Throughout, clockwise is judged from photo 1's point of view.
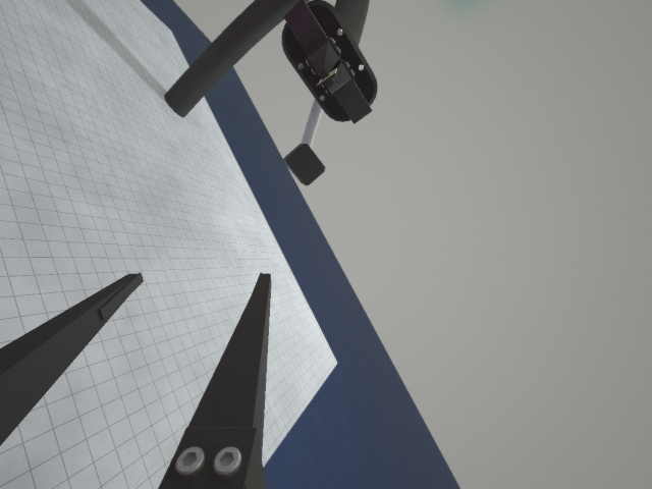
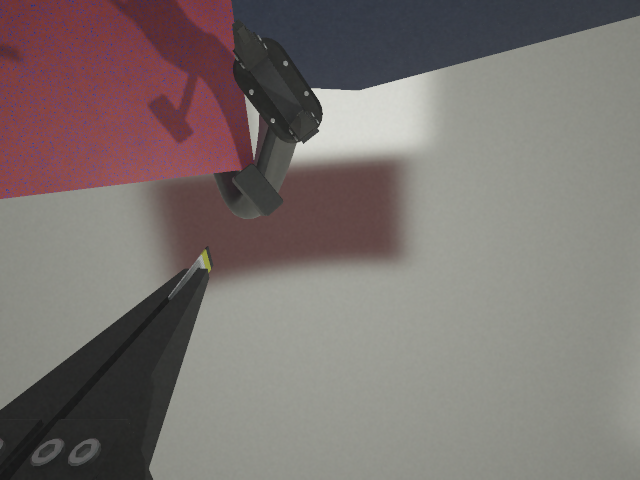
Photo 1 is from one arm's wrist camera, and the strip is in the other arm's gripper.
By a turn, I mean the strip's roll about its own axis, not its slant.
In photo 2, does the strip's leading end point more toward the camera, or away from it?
away
